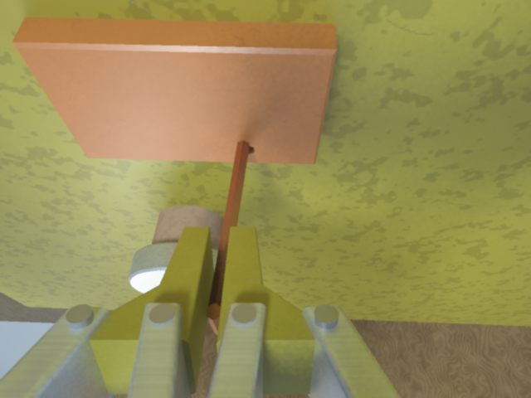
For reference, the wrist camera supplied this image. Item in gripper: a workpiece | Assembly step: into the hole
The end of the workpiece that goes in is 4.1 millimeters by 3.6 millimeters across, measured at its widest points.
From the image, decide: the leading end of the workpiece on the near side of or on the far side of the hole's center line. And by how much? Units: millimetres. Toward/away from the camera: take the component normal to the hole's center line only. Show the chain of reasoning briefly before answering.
Leading end at (243, 144), hole at (247, 150)
Gap along the axis ≈ 0.3 mm
Pushed straight in, it lands at (243, 143)
Its miss has a component of 6.3 px to the near side
Scale that way ≈ 1.97 px/mm
Offset = 6.3 / 1.97 = 3.2 mm
=> Near side, 3.2 mm
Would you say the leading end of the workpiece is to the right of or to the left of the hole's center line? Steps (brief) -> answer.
Leading end at (243, 144), hole at (247, 150)
Gap along the axis ≈ 0.3 mm
Pushed straight in, it lands at (243, 143)
Its miss has a component of 4.7 px left
Scale that way ≈ 3.25 px/mm
Offset = 4.7 / 3.25 = 1.4 mm
=> Left
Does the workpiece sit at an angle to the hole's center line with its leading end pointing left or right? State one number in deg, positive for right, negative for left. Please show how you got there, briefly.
Leading end at (243, 144)
50 mm back along its center line: (216, 307)
If it were straight, that would be at (231, 308)
The difference has a component of 15.3 px left
At about 4.13 px/mm, that's 15.3 / 4.13 = 3.7 mm
Its tail end leans asin(3.7 / 50) = 4° that way, so its leading end points right
=> 4
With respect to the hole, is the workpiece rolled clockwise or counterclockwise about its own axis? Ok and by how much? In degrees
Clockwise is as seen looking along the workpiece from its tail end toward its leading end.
Hard to tell from this view: probably between 10° clockwise and 20° counterclockwise. A closer look or another angle would help.
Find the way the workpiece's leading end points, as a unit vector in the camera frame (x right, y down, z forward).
[0.11, -0.86, 0.50]
